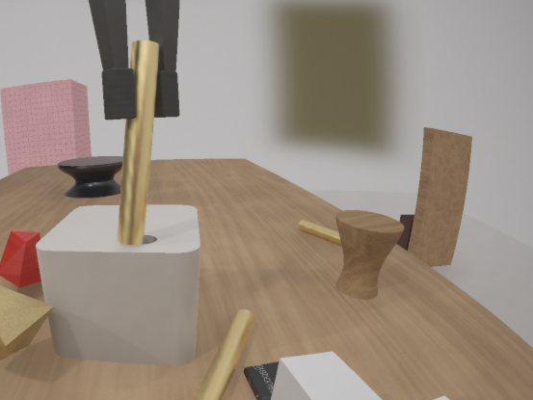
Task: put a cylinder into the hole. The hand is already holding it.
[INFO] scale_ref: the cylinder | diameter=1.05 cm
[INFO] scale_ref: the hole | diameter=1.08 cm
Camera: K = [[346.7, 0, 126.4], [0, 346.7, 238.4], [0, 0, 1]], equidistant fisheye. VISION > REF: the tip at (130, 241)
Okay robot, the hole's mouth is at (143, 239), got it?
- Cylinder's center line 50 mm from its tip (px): (140, 111)
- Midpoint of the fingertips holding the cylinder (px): (144, 117)
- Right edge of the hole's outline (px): (157, 238)
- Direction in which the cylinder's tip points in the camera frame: [-0.07, 0.96, 0.26]
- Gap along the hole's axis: 0.9 mm
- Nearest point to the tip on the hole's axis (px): (143, 237)
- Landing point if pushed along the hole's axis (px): (130, 243)
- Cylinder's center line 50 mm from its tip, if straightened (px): (123, 110)

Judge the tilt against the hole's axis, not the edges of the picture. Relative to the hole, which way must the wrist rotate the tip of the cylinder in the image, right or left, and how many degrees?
Right, 7.1 degrees

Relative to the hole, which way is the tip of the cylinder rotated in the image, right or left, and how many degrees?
Left, 7.1 degrees

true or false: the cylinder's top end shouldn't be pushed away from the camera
true

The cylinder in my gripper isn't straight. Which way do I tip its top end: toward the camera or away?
Toward the camera.

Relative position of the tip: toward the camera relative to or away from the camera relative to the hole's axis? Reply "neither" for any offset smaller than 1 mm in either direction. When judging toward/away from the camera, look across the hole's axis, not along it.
Toward

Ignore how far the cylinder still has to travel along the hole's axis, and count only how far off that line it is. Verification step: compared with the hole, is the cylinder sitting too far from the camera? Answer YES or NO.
NO
